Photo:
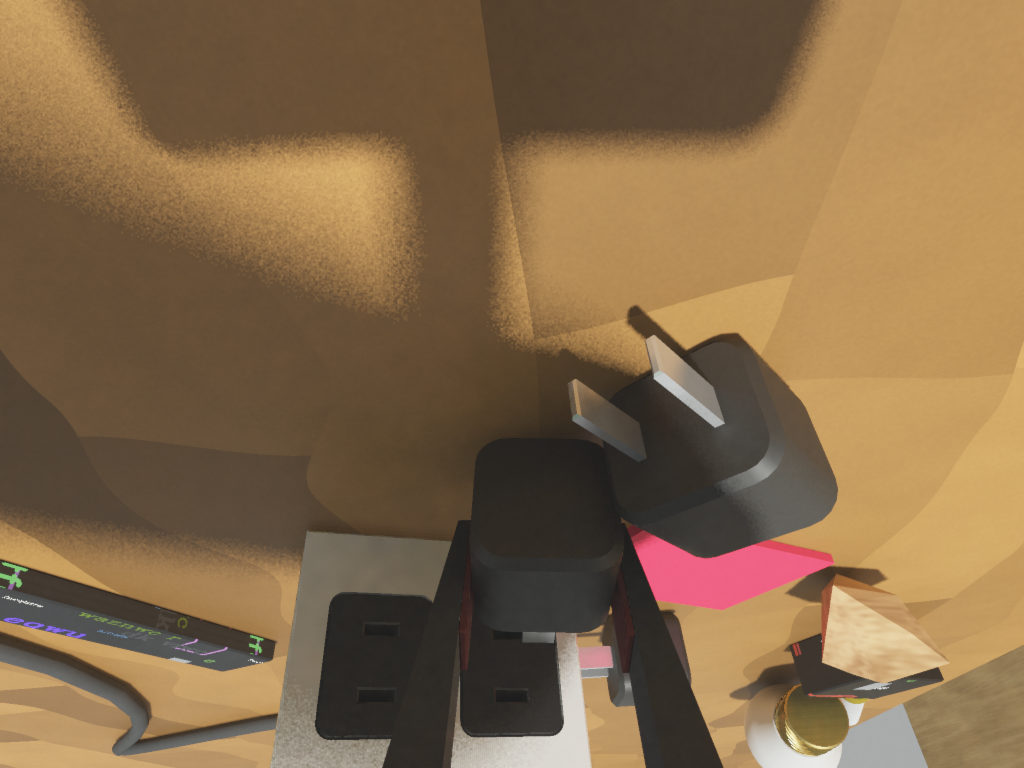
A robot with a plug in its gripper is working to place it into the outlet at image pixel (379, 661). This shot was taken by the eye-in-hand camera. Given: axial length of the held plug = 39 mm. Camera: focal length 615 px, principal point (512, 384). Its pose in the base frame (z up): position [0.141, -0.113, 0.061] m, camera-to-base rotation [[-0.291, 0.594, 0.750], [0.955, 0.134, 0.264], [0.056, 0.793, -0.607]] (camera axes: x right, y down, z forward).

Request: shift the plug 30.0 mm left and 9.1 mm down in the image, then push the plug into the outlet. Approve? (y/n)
No. Swing the plug's back end 16° right and 9° down in the image, pivoting on its leading end. Turn it 6° counterclockwise, as seen from its back end. Then make that move, and slide it straight in.
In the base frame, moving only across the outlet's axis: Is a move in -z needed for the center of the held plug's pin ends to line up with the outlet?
no
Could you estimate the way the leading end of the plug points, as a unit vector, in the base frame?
[0.95, 0.27, 0.18]
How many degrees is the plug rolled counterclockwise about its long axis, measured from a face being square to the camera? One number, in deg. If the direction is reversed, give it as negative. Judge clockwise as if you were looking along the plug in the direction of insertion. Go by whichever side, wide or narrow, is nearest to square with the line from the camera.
+5
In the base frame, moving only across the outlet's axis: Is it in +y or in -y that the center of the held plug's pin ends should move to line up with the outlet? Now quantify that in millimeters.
30.5 mm -y
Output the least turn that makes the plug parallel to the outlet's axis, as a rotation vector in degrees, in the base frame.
[0, 10, -16]
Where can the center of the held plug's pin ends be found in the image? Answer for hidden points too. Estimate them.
(537, 610)
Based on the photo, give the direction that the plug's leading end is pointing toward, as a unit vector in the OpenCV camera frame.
[-0.01, 0.74, 0.67]
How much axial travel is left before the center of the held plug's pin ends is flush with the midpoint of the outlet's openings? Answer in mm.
Can't tell exactly when looking along the axis: roughly 6 to 21 mm. A side view would settle it.
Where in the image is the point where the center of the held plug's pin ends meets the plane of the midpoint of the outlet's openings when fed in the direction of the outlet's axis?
(518, 628)
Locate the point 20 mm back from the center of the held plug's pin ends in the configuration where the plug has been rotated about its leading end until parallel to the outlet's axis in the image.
(572, 575)
